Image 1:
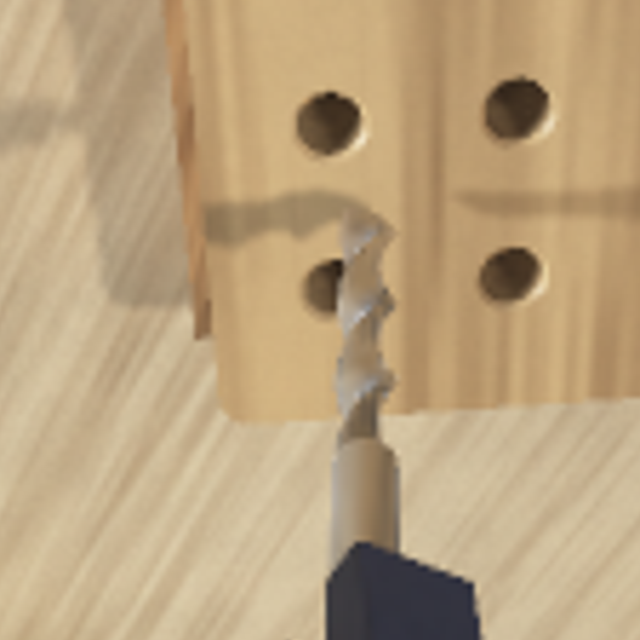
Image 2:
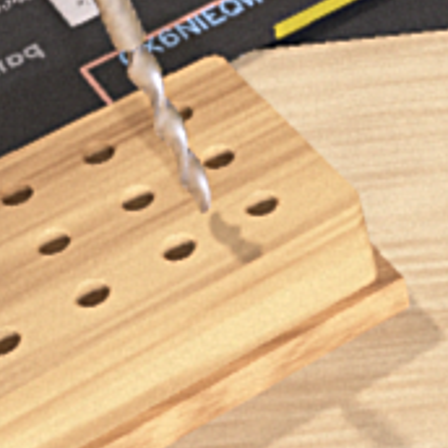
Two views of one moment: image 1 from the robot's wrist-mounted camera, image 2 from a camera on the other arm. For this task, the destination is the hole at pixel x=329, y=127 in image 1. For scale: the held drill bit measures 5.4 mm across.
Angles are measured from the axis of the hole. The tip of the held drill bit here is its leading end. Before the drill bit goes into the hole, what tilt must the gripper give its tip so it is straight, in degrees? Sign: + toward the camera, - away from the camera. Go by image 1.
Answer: +6.0°

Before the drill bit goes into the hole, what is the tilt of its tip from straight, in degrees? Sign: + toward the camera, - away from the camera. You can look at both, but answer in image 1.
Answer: -6.0°

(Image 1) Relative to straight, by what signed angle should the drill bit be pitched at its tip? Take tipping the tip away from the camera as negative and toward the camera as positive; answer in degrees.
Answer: +6.0°

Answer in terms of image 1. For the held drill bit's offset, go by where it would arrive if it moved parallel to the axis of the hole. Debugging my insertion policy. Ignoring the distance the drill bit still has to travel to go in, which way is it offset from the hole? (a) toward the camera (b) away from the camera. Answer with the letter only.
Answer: b

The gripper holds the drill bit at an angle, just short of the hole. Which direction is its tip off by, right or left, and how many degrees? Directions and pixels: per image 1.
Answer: Right, 3.4 degrees

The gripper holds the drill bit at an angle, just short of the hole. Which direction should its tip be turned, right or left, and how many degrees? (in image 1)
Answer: Left, 3.4 degrees

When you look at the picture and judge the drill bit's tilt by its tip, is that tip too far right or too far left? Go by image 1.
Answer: The tip is too far right.

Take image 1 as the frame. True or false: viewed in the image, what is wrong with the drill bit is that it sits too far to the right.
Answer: True

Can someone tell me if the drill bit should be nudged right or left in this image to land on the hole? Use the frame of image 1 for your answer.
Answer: It should be nudged left.
